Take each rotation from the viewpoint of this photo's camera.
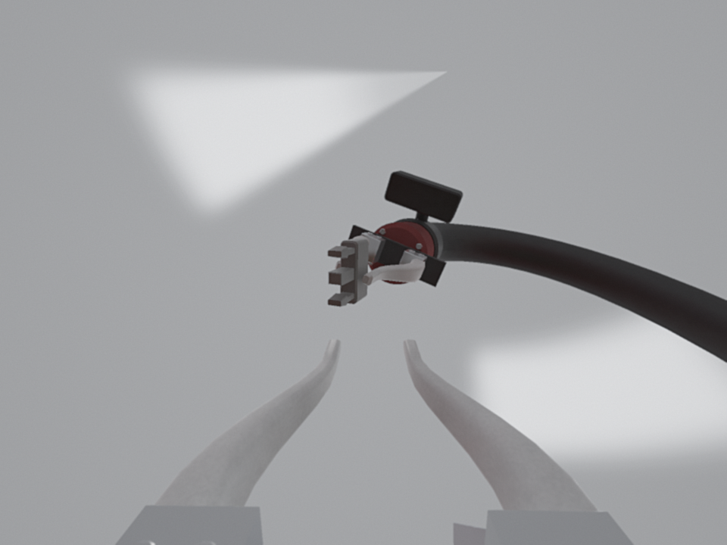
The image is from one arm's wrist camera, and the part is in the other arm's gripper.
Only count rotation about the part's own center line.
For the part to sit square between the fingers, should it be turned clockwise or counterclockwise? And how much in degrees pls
19 degrees clockwise
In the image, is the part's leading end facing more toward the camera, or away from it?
Toward
